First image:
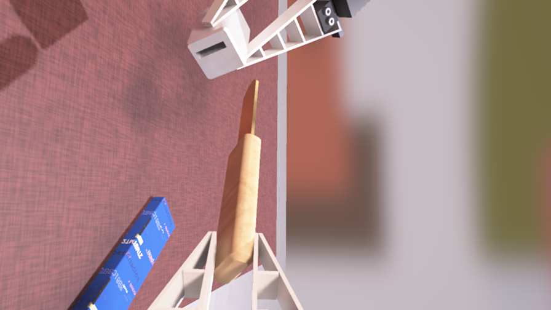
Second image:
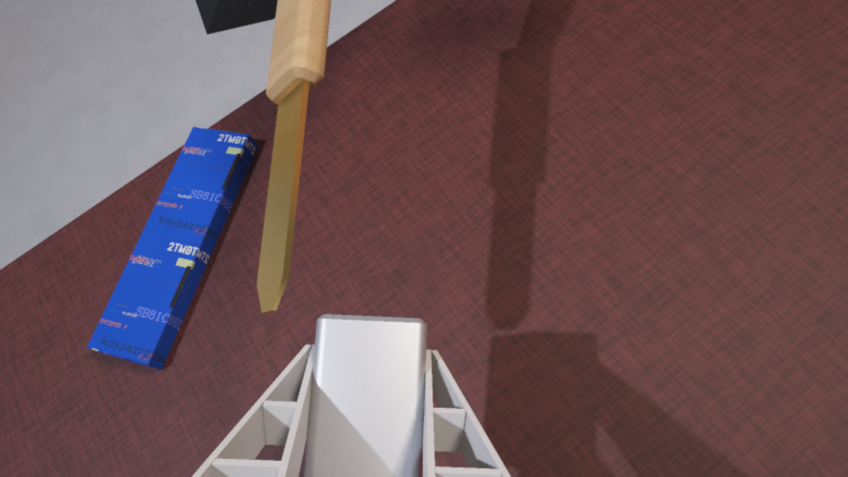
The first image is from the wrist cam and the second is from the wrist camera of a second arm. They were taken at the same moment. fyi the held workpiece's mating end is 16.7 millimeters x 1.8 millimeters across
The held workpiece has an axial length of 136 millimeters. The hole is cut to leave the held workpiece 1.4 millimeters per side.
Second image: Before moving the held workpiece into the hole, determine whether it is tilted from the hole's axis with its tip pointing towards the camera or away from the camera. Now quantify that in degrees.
0.1 degrees towards
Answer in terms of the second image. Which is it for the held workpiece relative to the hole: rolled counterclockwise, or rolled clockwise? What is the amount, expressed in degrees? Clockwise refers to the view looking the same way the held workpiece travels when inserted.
34.3 degrees counterclockwise
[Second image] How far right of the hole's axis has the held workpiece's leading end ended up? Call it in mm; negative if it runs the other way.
-32.1
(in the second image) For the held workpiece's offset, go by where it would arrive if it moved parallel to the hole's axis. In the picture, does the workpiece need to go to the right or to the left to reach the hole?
It needs to go to the right.
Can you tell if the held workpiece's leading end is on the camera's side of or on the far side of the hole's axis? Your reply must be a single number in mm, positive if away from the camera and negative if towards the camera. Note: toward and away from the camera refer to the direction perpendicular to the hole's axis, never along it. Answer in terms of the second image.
-8.7
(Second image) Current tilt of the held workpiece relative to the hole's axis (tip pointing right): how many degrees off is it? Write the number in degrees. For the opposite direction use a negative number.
0.0
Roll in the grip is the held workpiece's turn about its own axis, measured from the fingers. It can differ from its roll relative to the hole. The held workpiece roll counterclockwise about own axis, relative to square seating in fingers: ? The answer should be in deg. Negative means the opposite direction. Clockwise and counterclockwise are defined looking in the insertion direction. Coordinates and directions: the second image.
-28.1
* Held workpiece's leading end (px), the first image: (251, 83)
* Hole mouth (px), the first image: (211, 50)
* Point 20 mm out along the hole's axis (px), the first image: (206, 66)
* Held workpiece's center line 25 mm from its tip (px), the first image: (249, 105)
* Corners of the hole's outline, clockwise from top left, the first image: (195, 52), (223, 40), (226, 47), (199, 58)
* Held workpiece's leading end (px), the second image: (268, 311)
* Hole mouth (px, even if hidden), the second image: (390, 324)
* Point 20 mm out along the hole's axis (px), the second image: (393, 254)
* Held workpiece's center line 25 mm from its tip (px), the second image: (279, 218)
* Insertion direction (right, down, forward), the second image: [-0.04, 0.96, -0.27]
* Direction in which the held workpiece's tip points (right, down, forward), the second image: [-0.04, 0.96, -0.27]
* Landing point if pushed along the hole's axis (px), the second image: (268, 312)
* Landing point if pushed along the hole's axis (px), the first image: (251, 83)
